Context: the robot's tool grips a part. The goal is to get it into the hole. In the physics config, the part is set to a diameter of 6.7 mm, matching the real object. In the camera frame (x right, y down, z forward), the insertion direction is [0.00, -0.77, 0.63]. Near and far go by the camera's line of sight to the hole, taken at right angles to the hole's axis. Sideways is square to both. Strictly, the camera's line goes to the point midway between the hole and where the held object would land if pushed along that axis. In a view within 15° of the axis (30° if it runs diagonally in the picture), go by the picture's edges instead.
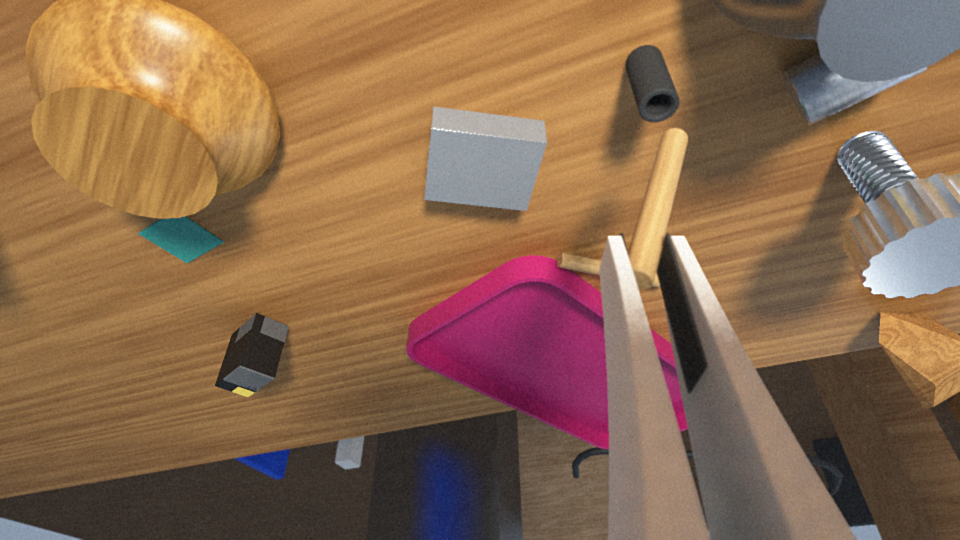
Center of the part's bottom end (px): (674, 138)
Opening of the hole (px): (659, 106)
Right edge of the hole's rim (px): (671, 101)
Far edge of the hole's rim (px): (662, 115)
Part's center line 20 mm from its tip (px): (661, 188)
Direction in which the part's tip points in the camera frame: [0.36, -0.73, 0.57]
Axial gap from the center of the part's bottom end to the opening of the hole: 13.9 mm
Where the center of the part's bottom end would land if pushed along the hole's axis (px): (663, 106)
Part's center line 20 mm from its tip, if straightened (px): (693, 190)

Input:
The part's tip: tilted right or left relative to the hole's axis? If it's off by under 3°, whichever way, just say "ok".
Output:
Right

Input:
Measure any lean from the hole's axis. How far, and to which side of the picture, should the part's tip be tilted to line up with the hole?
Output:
19° to the left

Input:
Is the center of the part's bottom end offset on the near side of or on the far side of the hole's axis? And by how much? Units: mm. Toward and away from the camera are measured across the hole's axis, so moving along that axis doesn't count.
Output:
0.6 mm to the far side

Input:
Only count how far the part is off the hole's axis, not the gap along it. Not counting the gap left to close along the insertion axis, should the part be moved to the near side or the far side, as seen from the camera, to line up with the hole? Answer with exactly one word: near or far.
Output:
near
